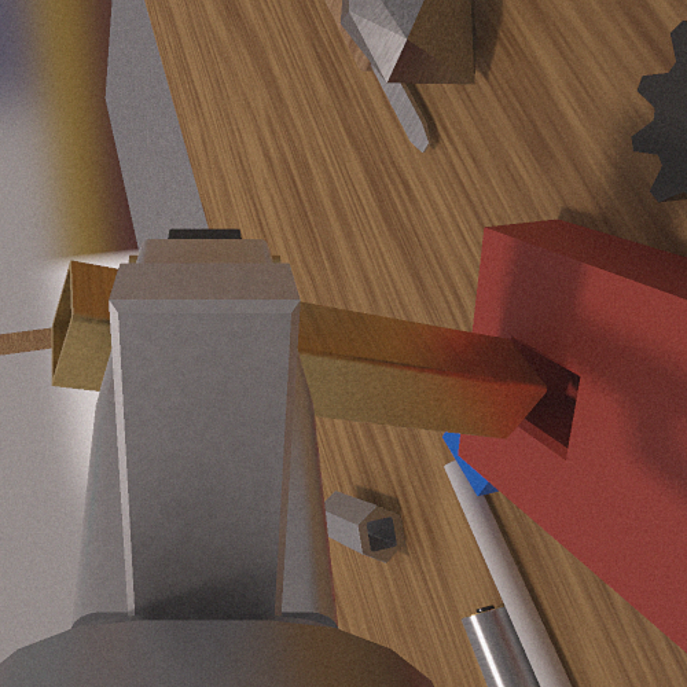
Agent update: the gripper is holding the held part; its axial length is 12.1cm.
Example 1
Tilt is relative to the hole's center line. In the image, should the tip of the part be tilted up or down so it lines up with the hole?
up
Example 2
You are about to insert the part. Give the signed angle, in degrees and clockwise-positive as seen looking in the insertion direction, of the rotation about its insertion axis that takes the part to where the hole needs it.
-19°
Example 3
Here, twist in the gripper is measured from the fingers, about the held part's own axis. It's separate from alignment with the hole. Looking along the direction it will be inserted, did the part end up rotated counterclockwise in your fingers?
No
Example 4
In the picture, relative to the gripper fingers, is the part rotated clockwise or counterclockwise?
It's rotated clockwise.
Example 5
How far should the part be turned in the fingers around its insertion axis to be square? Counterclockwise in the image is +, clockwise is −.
14°
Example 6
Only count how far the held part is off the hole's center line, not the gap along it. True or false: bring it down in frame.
True
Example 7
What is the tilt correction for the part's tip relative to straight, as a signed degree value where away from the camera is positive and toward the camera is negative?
-9°
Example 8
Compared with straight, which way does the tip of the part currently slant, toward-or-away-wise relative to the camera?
Away from the camera
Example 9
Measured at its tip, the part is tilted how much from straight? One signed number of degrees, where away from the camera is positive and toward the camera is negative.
+9°
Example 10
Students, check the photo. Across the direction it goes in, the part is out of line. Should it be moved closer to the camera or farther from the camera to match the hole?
Closer
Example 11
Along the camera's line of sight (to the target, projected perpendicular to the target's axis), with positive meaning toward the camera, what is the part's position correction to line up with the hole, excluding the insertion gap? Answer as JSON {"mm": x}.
{"mm": 4.6}
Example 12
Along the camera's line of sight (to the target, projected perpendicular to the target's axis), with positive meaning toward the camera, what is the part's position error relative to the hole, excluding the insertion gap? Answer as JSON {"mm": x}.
{"mm": -4.6}
